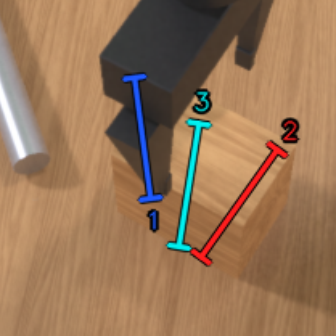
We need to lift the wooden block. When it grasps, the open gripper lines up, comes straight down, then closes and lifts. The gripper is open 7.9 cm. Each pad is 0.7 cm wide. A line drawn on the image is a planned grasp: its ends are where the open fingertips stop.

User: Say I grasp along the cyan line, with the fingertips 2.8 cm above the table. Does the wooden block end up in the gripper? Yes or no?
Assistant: Yes
